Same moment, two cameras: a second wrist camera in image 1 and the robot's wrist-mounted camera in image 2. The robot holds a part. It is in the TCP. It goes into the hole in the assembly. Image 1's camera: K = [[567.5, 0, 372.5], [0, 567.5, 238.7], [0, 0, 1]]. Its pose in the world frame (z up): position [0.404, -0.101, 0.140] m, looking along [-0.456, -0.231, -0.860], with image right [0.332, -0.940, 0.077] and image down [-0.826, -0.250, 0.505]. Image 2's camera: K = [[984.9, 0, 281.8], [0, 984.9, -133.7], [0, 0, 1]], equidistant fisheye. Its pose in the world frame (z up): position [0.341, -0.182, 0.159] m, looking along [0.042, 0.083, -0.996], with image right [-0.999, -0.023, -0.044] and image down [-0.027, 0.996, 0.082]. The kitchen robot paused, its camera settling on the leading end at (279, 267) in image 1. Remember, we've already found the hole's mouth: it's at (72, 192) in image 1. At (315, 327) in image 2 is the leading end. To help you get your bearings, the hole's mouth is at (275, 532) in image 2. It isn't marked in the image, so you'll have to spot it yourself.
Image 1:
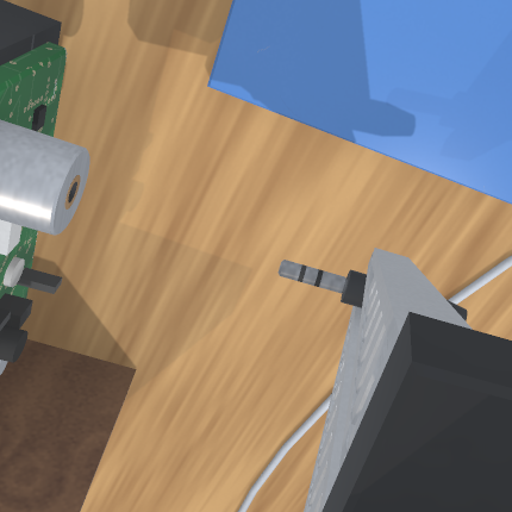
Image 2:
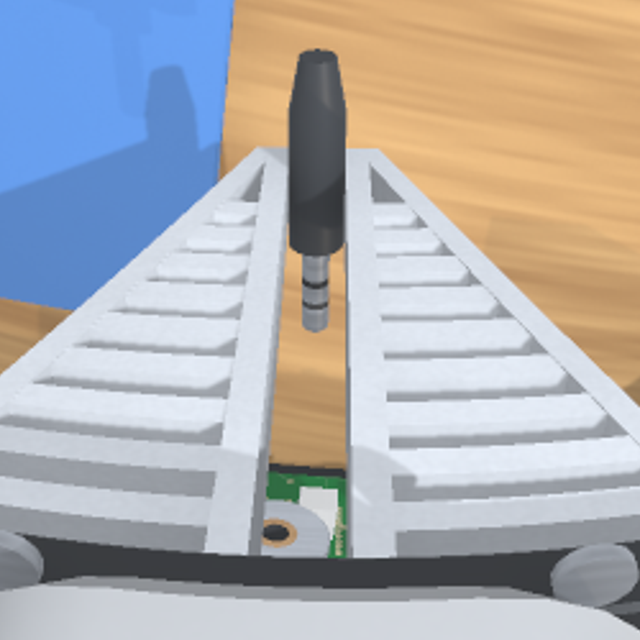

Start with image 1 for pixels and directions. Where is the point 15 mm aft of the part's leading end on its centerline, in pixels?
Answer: (350, 287)

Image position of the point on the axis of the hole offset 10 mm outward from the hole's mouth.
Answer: (128, 209)

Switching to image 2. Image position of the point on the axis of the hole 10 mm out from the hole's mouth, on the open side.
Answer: (281, 487)

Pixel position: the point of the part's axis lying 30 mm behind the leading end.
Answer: (317, 131)

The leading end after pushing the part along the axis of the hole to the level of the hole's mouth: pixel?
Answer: (287, 538)

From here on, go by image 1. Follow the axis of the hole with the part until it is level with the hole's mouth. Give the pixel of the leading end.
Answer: (68, 202)

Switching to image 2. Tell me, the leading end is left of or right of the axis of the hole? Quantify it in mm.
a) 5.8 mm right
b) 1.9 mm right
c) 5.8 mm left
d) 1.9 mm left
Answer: b

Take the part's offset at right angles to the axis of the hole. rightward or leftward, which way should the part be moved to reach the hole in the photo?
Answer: leftward

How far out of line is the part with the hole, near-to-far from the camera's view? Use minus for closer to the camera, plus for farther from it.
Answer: -1.0 mm

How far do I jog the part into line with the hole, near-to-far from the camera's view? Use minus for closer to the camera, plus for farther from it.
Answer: +1.0 mm

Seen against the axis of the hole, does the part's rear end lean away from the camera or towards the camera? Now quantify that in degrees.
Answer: towards, 6°

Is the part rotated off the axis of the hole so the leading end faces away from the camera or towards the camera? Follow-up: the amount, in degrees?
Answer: away, 6°

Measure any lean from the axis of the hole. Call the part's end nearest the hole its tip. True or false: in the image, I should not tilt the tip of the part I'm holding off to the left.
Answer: False

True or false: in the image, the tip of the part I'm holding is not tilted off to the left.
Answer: True
